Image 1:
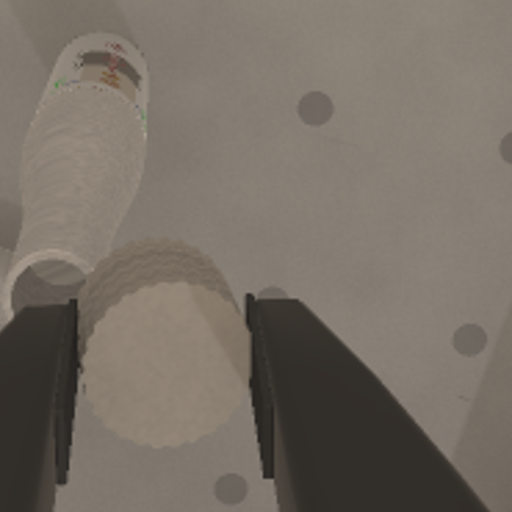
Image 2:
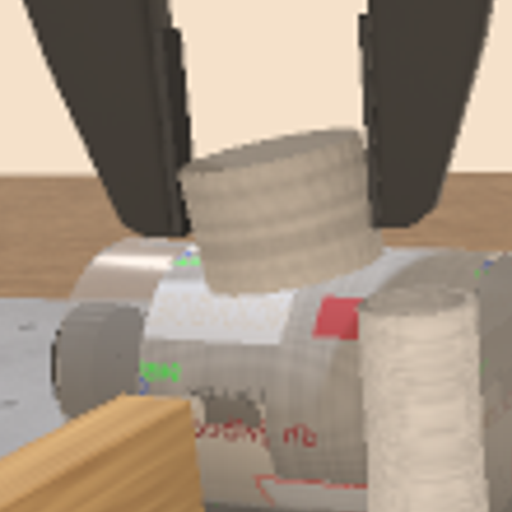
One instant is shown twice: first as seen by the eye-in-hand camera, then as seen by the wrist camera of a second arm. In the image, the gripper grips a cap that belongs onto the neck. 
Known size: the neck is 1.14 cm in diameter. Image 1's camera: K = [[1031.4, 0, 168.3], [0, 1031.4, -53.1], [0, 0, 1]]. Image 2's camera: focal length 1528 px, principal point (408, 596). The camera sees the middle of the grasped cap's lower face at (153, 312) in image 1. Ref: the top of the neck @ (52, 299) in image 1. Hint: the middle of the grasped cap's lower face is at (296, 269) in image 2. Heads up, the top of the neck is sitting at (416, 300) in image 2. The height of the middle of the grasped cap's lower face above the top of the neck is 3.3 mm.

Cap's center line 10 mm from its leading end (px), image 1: (167, 359)
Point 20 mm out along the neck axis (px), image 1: (30, 398)
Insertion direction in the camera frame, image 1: [-0.01, -0.12, 0.99]
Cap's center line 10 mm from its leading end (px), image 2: (272, 163)
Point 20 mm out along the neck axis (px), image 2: (404, 79)
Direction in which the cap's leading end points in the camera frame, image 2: [0.19, 0.89, 0.40]
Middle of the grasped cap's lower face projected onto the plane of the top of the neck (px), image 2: (299, 303)
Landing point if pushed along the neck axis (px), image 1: (153, 299)
